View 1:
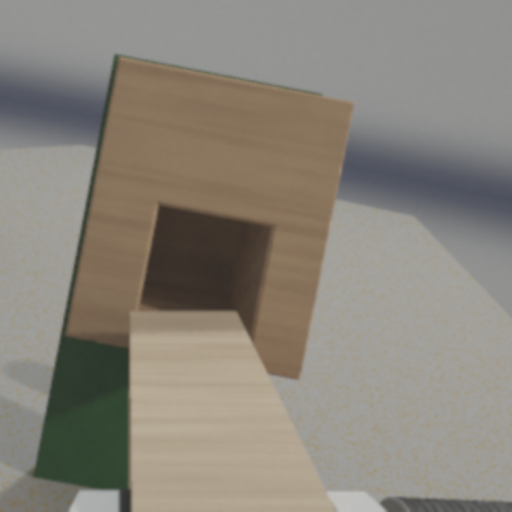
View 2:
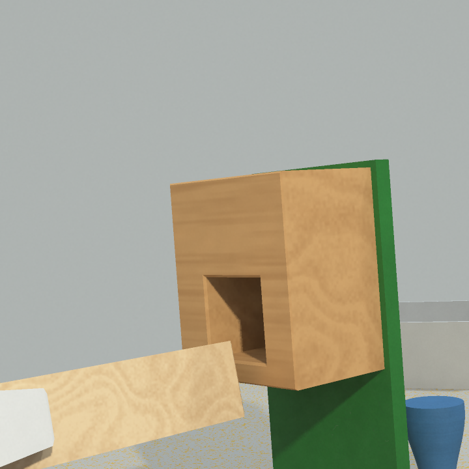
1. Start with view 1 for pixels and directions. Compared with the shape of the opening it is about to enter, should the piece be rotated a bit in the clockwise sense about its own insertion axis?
Yes
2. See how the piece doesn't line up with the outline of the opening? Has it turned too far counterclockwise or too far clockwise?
counterclockwise
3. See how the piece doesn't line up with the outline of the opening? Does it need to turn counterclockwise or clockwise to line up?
clockwise
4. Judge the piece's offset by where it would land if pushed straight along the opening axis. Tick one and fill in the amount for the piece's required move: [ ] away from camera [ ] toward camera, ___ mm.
Toward camera, 18 mm
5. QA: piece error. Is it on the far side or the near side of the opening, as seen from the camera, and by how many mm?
Far side, 18 mm
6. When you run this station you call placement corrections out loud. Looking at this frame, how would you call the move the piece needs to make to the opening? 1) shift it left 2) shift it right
2
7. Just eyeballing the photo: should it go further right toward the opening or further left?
It should go further right.
